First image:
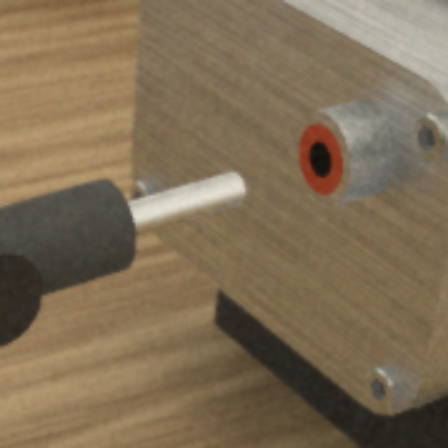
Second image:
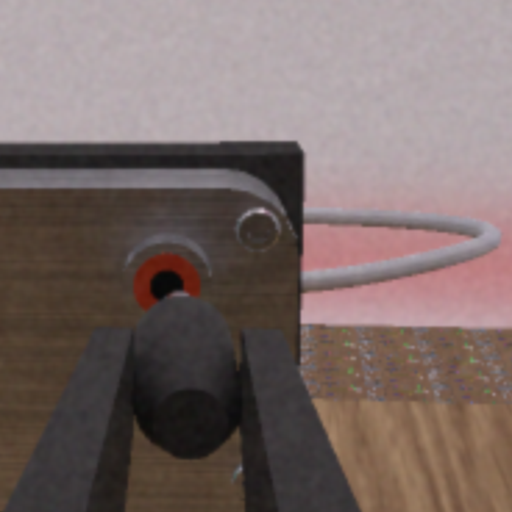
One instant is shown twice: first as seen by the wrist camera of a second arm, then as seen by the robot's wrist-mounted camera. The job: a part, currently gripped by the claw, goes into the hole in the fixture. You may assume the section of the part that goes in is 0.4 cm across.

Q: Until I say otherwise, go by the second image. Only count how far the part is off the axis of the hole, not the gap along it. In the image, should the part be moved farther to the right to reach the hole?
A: No
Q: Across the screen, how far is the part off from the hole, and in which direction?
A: 1.6 mm to the right
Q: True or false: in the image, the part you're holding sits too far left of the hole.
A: False
